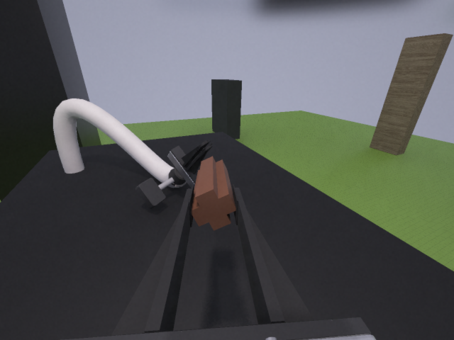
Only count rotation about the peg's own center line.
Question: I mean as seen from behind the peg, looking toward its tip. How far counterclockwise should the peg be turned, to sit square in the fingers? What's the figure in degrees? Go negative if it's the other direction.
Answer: -24

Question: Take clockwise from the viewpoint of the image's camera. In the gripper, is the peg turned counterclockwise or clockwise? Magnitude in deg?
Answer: 24° counterclockwise
